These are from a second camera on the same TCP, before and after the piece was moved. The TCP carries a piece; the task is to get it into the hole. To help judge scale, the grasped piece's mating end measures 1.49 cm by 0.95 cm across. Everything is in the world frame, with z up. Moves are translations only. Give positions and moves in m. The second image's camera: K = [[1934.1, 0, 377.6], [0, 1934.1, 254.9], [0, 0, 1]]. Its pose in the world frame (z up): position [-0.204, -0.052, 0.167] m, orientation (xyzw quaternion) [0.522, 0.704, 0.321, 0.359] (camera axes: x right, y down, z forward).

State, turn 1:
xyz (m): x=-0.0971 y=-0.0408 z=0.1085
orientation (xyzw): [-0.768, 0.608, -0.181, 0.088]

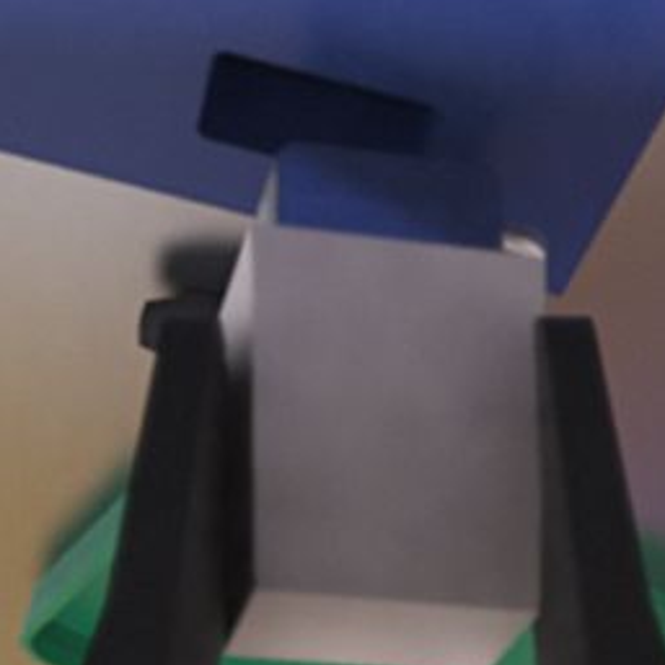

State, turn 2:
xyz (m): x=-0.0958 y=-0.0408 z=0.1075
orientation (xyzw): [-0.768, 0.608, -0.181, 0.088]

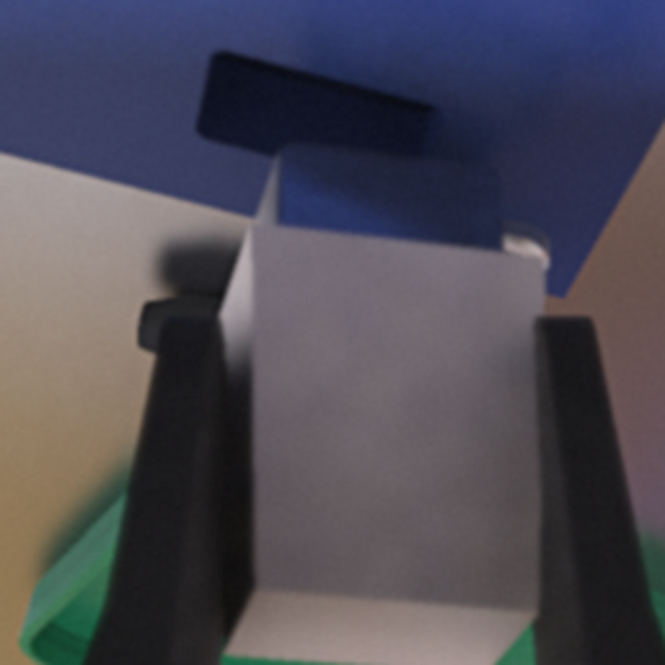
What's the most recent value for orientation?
[-0.768, 0.608, -0.181, 0.088]
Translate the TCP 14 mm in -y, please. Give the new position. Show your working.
Now at x=-0.0958 y=-0.0408 z=0.1075
Move by x=0.0000 y=-0.0140 z=0.0000
x: -0.0958 + 0.0000 = -0.0958
y: -0.0408 - 0.0140 = -0.0548
z: 0.1075 + 0.0000 = 0.1075
=> x=-0.0958 y=-0.0548 z=0.1075
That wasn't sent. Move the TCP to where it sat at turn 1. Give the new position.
x=-0.0971 y=-0.0408 z=0.1085
